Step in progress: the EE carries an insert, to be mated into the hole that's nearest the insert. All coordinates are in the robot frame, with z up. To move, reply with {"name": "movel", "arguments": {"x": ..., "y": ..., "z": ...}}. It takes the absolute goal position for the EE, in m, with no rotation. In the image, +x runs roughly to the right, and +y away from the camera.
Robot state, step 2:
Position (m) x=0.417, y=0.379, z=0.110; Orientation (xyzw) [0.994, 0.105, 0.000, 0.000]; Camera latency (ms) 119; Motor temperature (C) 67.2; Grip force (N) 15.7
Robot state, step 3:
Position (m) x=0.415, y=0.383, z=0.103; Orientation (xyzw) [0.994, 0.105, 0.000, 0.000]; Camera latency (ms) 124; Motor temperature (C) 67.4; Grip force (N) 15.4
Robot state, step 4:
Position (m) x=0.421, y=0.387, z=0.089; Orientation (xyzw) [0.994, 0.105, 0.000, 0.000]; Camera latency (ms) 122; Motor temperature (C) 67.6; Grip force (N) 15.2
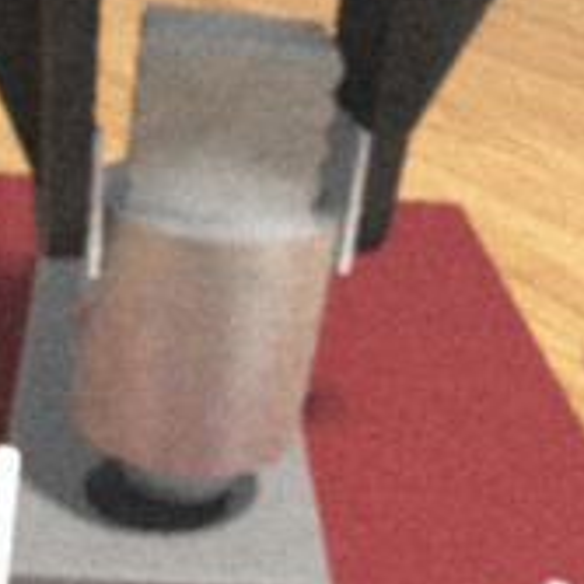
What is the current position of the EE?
x=0.421, y=0.387, z=0.089

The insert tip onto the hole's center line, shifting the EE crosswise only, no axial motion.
{"name": "movel", "arguments": {"x": 0.419, "y": 0.387, "z": 0.089}}

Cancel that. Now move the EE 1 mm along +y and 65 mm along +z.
{"name": "movel", "arguments": {"x": 0.421, "y": 0.388, "z": 0.154}}

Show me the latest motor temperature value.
67.6 C

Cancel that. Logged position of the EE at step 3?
x=0.415, y=0.383, z=0.103
